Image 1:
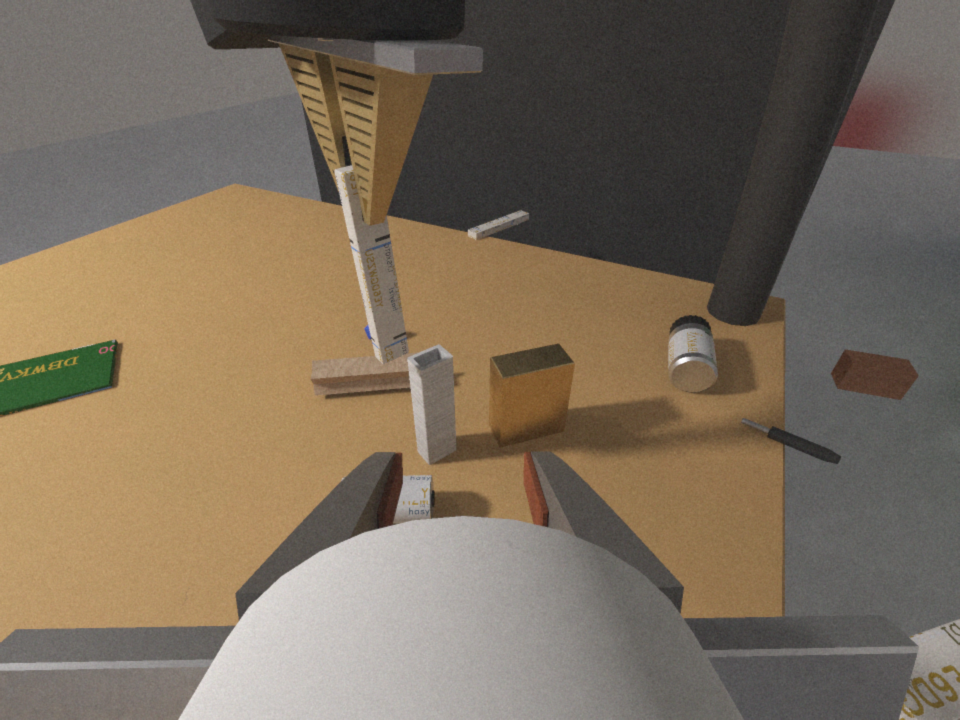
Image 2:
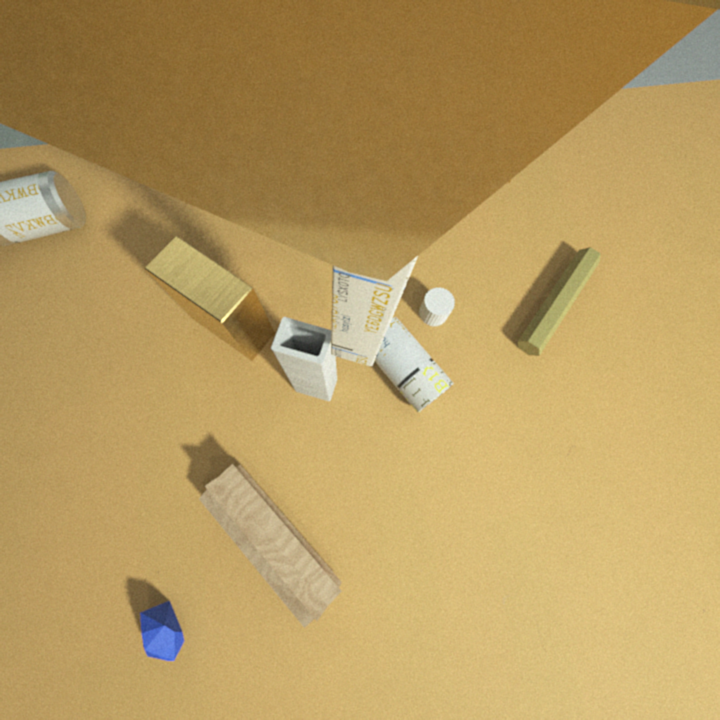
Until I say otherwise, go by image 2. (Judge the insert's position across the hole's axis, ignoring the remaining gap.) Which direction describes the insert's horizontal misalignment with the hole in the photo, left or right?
Right
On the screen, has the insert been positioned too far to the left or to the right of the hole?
It has been positioned too far to the right.
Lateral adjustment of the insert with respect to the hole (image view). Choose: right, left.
Left
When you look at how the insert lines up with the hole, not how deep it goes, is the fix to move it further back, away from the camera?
Yes
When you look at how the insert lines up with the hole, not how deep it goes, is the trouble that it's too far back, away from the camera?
No
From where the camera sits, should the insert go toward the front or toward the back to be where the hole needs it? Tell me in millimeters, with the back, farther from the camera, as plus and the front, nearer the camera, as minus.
+10.3 mm
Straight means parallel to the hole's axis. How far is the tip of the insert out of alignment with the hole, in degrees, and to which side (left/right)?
2 degrees, left
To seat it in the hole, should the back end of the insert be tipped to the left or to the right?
left
